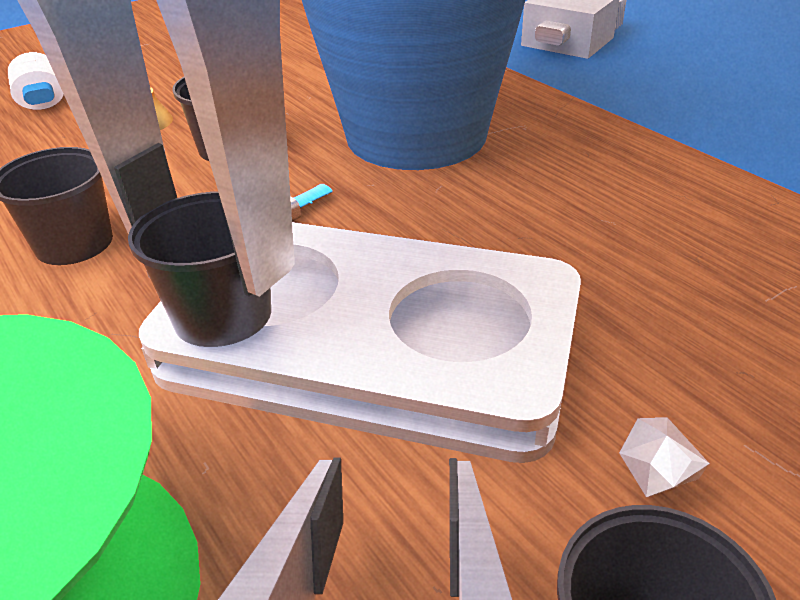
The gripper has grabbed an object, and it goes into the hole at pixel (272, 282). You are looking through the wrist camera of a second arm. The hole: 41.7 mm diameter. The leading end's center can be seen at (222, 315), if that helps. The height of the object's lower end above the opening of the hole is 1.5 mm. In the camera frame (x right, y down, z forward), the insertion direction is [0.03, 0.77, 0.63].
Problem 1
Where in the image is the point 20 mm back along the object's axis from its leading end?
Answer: (209, 258)
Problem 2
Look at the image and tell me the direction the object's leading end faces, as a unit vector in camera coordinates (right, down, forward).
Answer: [0.04, 0.80, 0.60]
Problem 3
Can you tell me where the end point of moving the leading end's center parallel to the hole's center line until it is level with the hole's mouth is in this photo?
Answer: (223, 319)
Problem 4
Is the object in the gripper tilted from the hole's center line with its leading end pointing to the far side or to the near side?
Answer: Near side
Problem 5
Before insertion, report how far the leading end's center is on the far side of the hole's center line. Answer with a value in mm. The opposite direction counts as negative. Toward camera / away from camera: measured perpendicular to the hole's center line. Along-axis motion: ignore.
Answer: -13.3
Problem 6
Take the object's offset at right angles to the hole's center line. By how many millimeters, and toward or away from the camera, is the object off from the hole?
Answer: 13.3 mm toward the camera.
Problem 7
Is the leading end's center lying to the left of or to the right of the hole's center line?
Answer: Left
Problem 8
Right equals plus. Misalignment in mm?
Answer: -16.3 mm
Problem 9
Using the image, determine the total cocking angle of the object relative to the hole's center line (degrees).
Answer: 3
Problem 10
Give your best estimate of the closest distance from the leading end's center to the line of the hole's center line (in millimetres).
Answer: 21.1
